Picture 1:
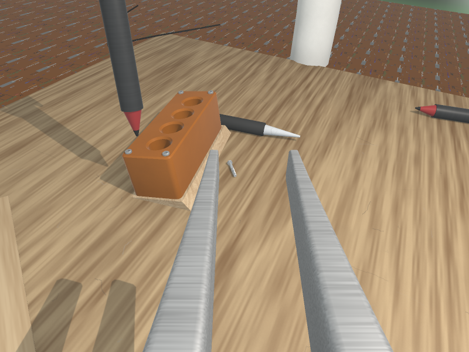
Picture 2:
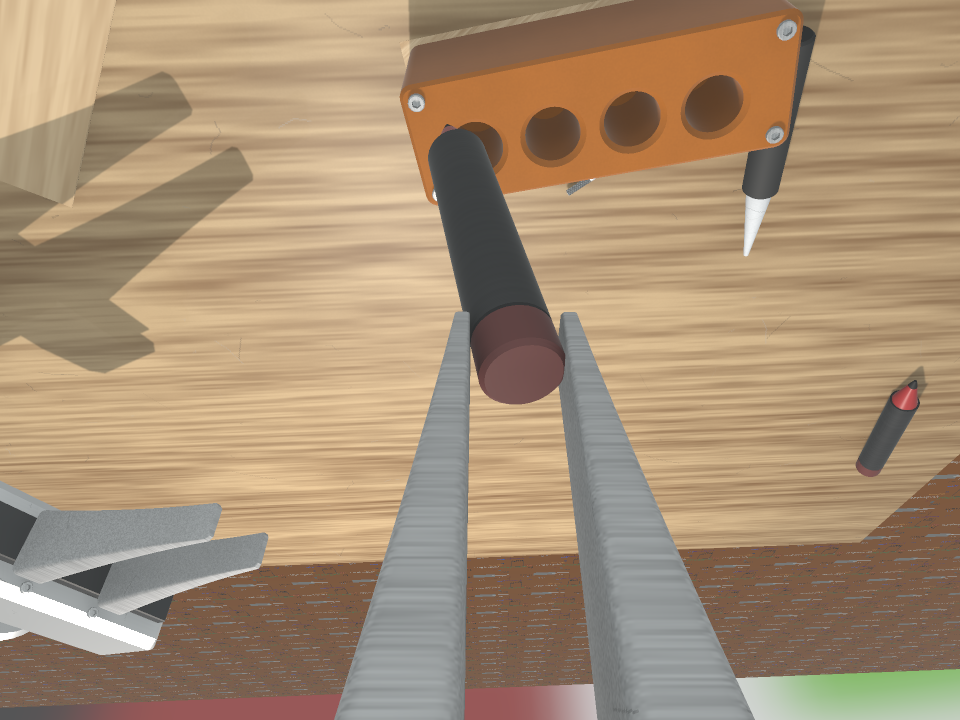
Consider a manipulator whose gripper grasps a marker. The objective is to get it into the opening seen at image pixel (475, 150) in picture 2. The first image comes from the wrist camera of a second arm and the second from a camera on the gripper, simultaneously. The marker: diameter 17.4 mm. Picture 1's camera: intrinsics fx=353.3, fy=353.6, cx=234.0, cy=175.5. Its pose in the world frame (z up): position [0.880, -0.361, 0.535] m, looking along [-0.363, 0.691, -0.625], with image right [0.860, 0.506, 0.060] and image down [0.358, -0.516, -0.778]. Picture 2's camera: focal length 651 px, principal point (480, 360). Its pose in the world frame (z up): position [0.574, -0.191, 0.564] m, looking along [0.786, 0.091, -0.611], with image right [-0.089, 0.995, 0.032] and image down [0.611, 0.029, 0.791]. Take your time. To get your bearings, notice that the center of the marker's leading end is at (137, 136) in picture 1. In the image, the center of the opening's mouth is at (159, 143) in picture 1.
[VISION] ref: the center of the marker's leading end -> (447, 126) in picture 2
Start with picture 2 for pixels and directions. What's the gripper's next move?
Tilt the marker's tail end 9° left, pivoting on its leading end. Move the marker 9.9 mm right and 12.1 mm away from the camera. Then push it straight in.
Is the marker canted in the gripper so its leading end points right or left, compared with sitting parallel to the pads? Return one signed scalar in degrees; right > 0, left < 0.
-9
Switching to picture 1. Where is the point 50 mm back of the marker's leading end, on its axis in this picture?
(125, 74)
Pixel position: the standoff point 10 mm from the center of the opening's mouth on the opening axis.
(156, 132)
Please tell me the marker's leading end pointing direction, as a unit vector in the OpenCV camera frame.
[0.05, 0.88, 0.47]
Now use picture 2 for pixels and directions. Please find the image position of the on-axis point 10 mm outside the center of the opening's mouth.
(475, 163)
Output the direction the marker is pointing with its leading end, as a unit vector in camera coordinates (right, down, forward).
[-0.16, -0.66, 0.73]
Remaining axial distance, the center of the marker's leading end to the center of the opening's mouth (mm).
10.0 mm
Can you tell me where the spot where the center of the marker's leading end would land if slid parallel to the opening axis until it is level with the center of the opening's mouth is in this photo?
(448, 114)
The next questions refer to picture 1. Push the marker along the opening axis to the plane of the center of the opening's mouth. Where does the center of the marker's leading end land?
(140, 146)
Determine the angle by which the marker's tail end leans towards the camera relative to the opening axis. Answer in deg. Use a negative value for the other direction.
-7
